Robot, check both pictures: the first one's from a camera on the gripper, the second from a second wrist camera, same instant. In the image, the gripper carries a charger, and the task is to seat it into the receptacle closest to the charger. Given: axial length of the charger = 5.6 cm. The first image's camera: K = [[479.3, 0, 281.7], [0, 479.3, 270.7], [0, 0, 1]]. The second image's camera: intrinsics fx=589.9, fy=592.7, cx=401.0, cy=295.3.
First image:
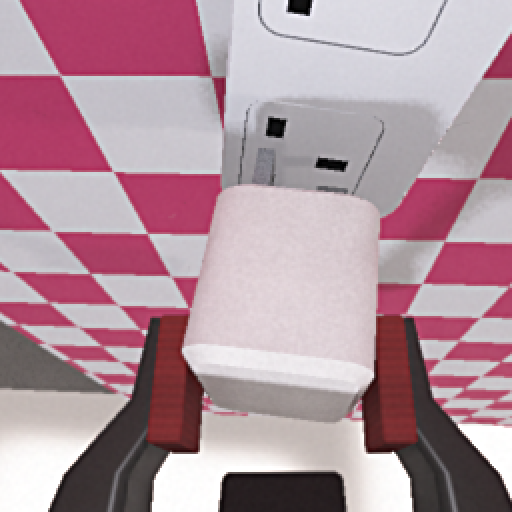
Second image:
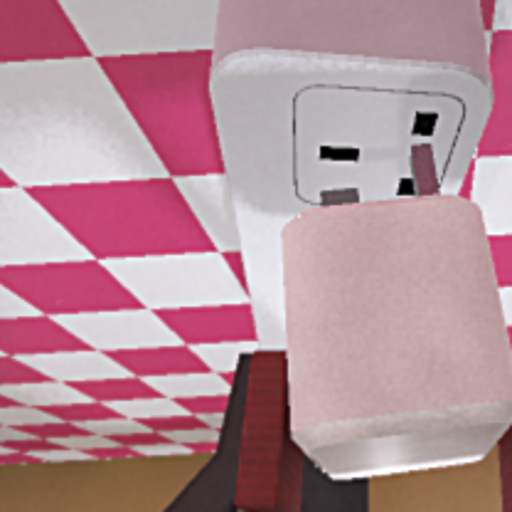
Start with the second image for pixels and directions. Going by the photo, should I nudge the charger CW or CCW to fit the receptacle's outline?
Nudge it 8.5° CW.
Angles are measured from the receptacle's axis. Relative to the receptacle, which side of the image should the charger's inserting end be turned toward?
Right
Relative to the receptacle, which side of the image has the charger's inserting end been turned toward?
Left
